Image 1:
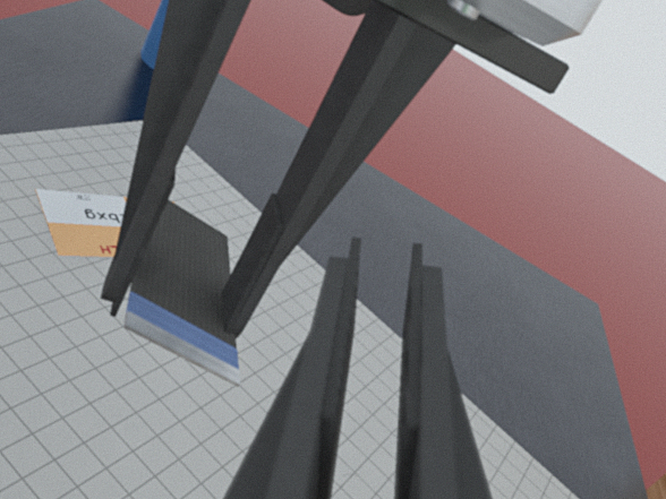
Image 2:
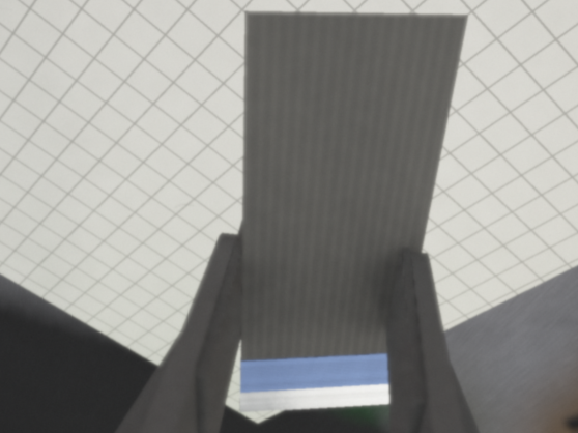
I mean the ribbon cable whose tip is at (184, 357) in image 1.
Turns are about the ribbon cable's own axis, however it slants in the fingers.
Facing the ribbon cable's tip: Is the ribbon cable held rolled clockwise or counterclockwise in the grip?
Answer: clockwise
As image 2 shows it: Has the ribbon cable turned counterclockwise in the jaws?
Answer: yes
